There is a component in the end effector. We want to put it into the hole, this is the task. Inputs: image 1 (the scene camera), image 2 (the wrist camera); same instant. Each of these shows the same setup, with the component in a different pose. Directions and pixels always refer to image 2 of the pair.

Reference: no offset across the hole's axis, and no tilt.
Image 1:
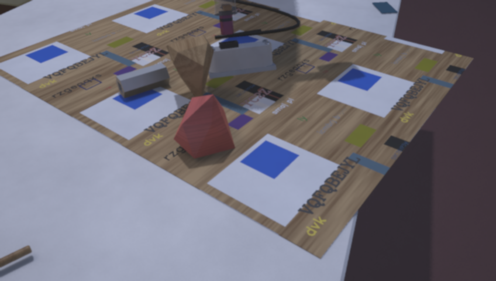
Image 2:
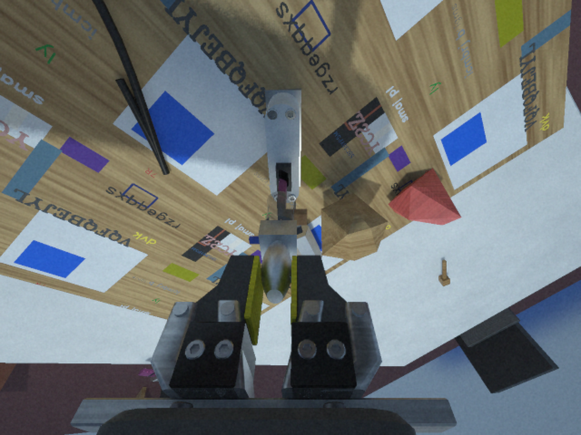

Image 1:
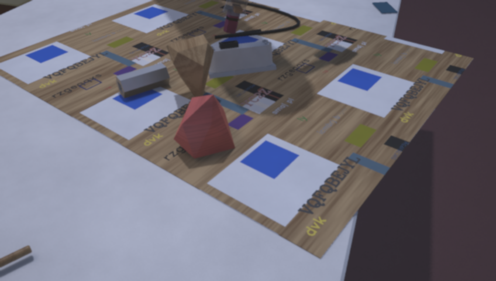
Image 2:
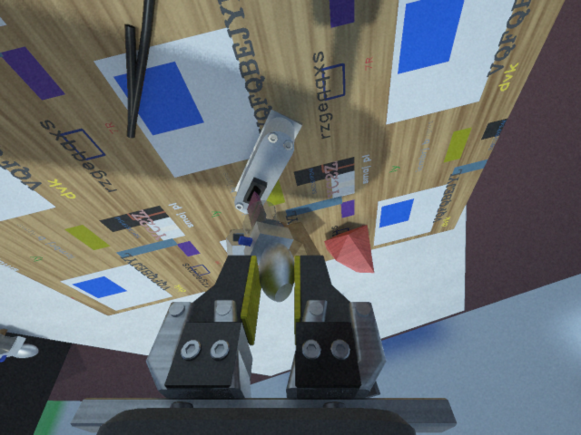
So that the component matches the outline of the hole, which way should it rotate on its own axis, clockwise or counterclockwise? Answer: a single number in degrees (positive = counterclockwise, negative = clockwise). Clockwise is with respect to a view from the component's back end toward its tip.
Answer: -1

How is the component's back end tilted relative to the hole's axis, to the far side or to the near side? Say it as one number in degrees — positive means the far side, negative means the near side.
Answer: -13

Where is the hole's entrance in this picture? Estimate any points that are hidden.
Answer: [254, 194]

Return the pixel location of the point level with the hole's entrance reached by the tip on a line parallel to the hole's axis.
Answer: [255, 192]

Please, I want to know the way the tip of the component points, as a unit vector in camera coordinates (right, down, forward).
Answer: [-0.30, -0.50, 0.81]

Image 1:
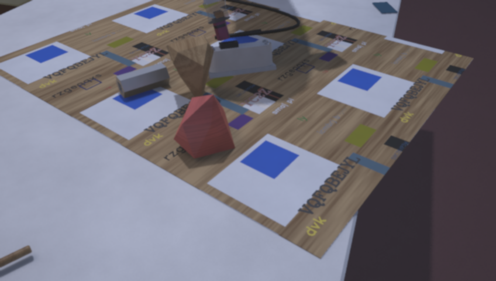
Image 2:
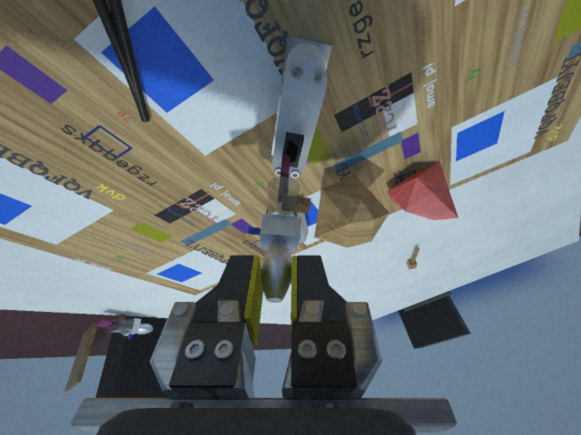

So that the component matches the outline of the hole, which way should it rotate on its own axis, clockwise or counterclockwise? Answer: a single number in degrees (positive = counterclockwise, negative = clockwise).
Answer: -3

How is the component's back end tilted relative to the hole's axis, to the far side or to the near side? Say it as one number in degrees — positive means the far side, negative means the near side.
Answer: +10

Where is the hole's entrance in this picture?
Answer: [291, 153]

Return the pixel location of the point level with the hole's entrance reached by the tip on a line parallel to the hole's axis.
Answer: [285, 158]

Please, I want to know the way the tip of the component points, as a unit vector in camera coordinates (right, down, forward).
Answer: [0.03, -0.86, 0.51]
